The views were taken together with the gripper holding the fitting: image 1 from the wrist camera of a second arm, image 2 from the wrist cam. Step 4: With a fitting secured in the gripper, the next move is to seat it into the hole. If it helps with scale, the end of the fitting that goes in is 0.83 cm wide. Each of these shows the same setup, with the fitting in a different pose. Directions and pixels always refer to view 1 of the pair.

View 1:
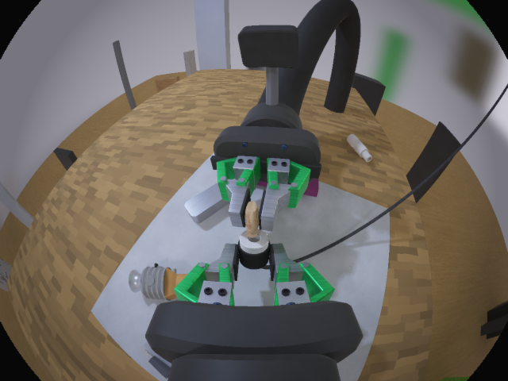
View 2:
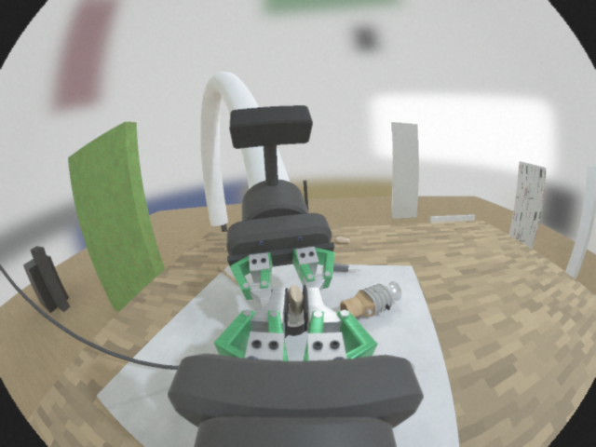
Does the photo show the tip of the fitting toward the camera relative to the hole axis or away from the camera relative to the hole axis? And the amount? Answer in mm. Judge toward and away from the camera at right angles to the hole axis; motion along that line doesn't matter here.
away, 1.2 mm
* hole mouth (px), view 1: [254, 237]

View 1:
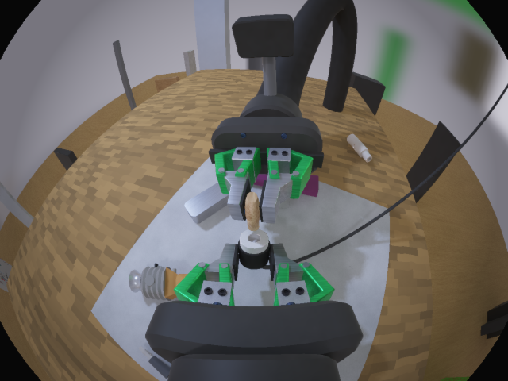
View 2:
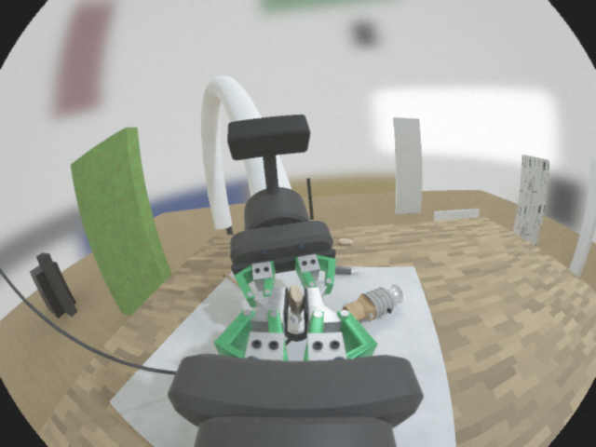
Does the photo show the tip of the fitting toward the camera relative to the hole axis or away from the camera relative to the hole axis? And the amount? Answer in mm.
toward, 1.6 mm
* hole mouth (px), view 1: [254, 237]

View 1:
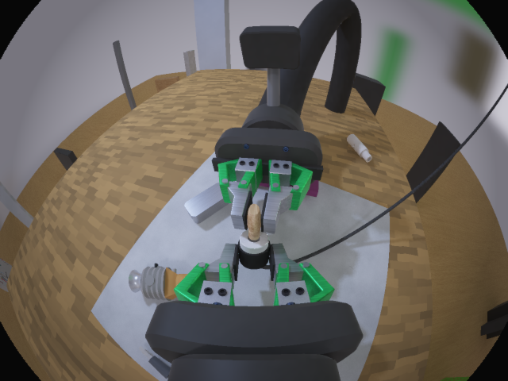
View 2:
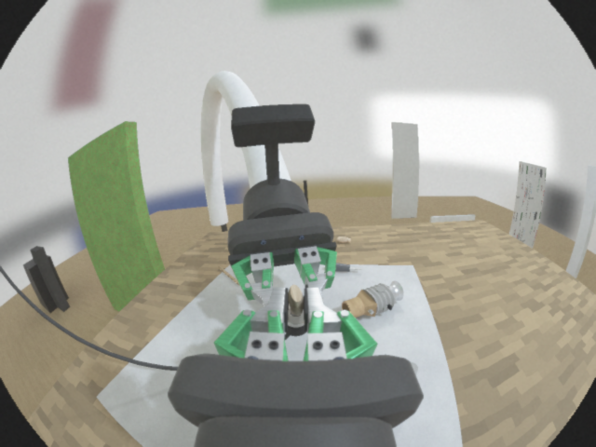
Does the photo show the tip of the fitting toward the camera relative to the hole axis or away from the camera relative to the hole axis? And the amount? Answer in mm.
0.0 mm
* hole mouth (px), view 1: [254, 237]

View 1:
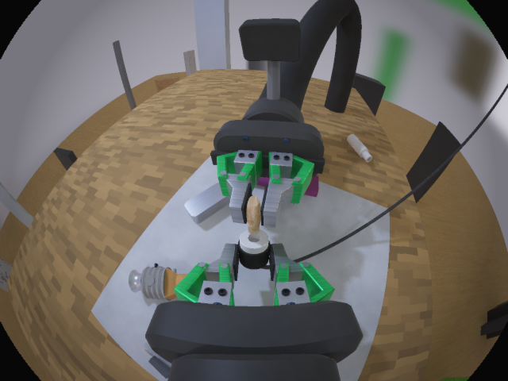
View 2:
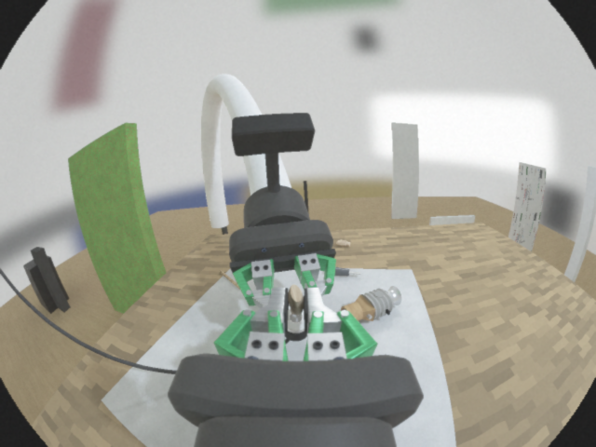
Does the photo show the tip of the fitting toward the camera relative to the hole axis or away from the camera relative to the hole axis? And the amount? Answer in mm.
toward, 2.0 mm
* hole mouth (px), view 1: [254, 237]
